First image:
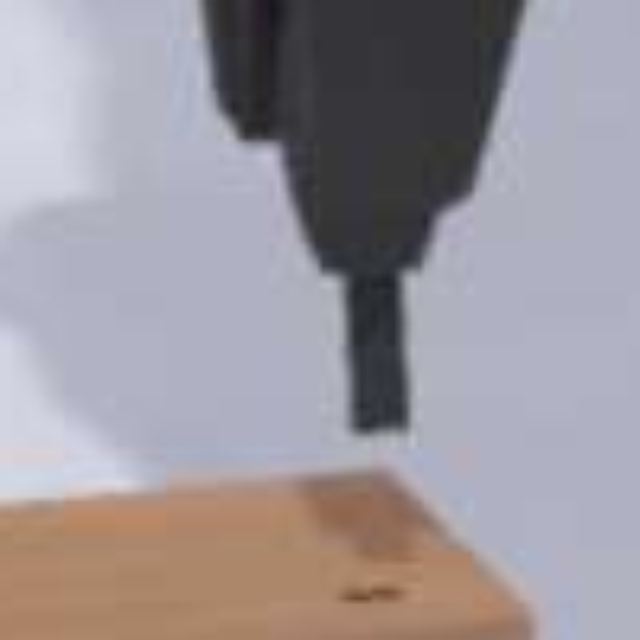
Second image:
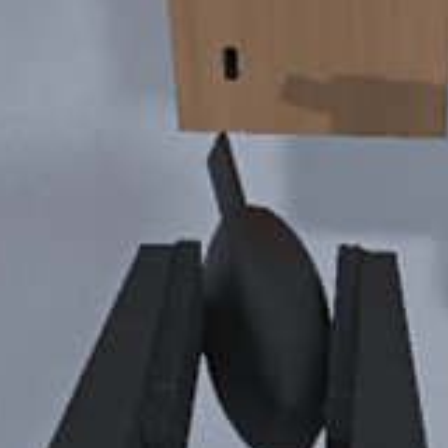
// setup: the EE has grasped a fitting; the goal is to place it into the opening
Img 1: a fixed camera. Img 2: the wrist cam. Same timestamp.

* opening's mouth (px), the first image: (371, 595)
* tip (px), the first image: (381, 432)
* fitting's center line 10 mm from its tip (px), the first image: (373, 282)
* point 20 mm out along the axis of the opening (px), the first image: (388, 314)
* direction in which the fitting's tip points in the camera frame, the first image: [0.05, 1.00, 0.00]
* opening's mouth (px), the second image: (230, 63)
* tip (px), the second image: (216, 147)
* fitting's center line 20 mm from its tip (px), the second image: (262, 316)
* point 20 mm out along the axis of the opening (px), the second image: (205, 215)
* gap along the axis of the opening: 11.6 mm
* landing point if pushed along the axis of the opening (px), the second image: (230, 63)
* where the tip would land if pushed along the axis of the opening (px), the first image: (371, 595)
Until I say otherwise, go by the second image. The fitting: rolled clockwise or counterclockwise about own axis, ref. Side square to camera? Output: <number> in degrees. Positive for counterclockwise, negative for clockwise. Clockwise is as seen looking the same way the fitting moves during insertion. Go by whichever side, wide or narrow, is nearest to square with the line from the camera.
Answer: -30.9
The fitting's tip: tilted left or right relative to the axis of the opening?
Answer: left
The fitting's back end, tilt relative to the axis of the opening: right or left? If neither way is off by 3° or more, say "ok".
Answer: right
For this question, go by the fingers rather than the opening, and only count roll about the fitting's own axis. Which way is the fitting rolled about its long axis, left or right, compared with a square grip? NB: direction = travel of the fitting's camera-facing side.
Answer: right
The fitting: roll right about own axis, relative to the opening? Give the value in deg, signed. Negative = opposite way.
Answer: 22.8
